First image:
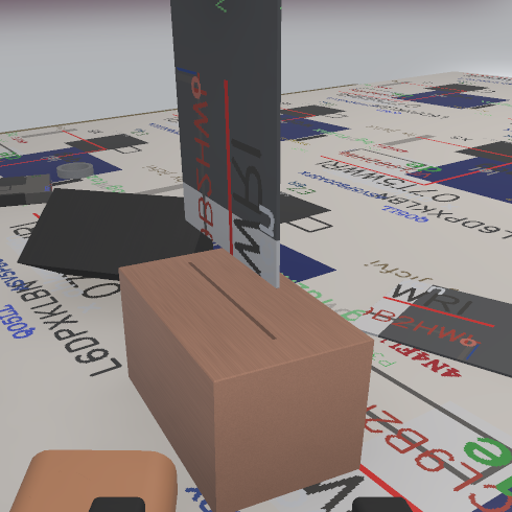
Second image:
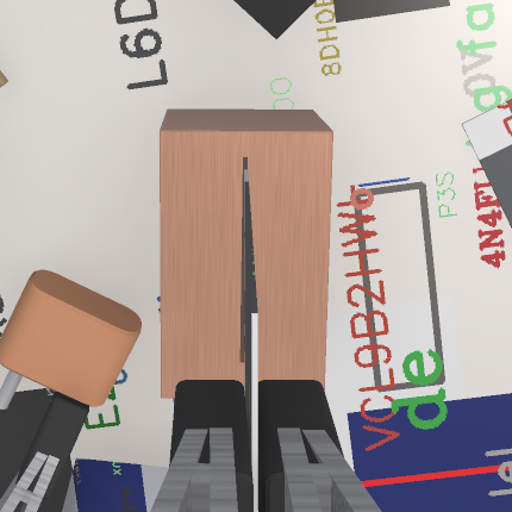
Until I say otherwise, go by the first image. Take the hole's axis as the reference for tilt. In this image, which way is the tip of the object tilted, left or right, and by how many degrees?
Right, 1.5 degrees

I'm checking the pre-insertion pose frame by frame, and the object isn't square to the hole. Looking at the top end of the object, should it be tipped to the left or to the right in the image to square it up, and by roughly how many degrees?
To the right, about 1.5°
